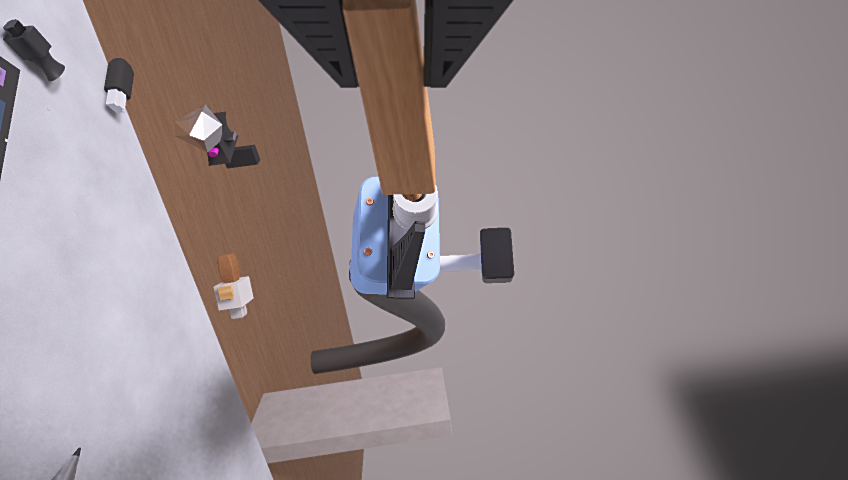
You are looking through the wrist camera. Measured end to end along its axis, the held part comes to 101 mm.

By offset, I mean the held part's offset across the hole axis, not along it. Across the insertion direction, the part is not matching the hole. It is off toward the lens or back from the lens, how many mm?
Toward the lens, 10.5 mm.
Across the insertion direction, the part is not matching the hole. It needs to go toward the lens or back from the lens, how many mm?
Back from the lens, 10.5 mm.
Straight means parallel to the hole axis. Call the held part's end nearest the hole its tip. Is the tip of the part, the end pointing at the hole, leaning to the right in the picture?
Yes
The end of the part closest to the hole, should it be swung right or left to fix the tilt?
It should be swung left.
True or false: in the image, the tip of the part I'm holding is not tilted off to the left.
True
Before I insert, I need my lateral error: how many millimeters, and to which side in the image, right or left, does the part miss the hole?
1.5 mm, left
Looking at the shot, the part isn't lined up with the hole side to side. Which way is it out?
Left
